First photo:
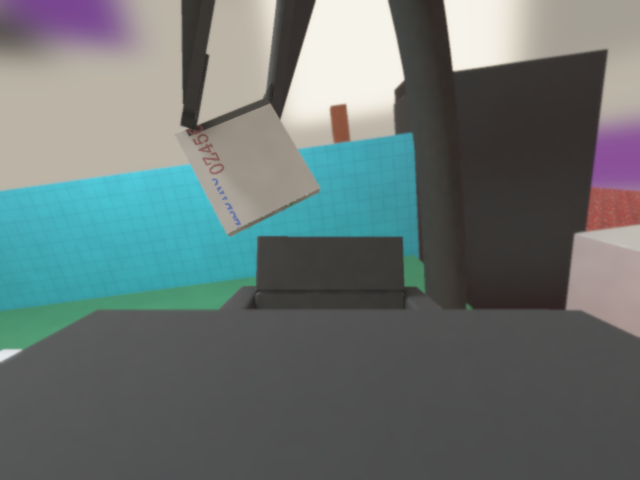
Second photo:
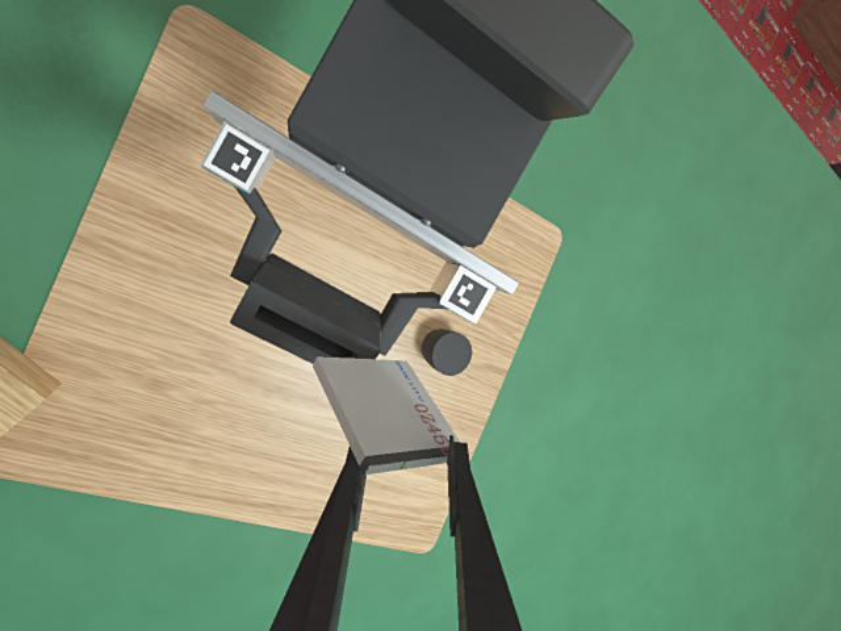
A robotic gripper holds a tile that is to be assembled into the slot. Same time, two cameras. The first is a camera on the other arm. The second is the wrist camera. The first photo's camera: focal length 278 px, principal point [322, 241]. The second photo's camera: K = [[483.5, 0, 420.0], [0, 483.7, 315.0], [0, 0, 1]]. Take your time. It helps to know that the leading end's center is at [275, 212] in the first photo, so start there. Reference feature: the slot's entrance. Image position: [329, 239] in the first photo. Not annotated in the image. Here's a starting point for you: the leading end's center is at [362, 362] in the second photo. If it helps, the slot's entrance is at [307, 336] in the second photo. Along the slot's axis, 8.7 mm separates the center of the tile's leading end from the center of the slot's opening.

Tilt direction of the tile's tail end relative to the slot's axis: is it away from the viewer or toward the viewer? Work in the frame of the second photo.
away
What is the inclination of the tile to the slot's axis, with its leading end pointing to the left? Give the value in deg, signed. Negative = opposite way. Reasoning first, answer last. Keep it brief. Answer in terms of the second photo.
Leading end at [362, 362]
30 mm back along its center line: [403, 434]
If it were straight, that would be at [359, 418]
The difference has a component of 48.1 px to the right
At about 3.59 px/mm, that's 48.1 / 3.59 = 13.4 mm
Its tail end leans asin(13.4 / 30) = 27° that way, so its leading end points to the left
So: 27
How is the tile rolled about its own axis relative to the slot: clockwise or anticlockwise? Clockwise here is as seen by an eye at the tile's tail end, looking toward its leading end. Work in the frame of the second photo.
anticlockwise
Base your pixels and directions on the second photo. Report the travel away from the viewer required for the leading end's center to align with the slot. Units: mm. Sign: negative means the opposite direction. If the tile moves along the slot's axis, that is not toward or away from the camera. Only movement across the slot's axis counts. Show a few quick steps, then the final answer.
The second photo: leading end at [362, 362], slot at [307, 336]
The first photo: leading end at [275, 212], slot at [329, 239]
Let g be the gap along the axis, d the offset away from the second photo's camera, and s the offset to the right in the second photo
s ≈ 18.9 mm
In the second photo it looks 3.8 mm out along the axis: 0.46 g + 0.88 d - 0.11 s = 3.8
In the first photo it looks 9.2 mm out along the axis: 0.99 g - 0.11 d + 0.04 s = 9.2
Solving: g = 8.8 mm, d = 2.1 mm
So: -2.1
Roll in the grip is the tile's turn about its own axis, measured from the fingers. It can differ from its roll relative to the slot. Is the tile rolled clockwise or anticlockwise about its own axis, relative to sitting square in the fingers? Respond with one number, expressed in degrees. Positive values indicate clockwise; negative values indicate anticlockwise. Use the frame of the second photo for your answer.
28
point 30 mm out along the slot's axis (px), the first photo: [329, 158]
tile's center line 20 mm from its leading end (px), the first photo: [248, 164]
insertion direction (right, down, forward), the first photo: [0.00, 0.99, -0.11]
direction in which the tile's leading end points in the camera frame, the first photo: [0.49, 0.86, -0.13]
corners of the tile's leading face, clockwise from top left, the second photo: [316, 356], [406, 360], [401, 368], [312, 365]
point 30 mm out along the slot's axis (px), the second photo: [293, 385]
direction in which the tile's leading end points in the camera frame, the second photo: [-0.46, -0.62, 0.63]
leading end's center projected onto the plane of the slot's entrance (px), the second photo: [363, 350]
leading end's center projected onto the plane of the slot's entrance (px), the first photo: [275, 237]
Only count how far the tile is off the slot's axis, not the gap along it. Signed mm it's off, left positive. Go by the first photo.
18.7 mm
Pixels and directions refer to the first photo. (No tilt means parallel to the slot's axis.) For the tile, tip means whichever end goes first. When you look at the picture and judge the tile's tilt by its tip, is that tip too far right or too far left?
The tip is too far right.
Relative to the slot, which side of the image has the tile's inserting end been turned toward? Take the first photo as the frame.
Right
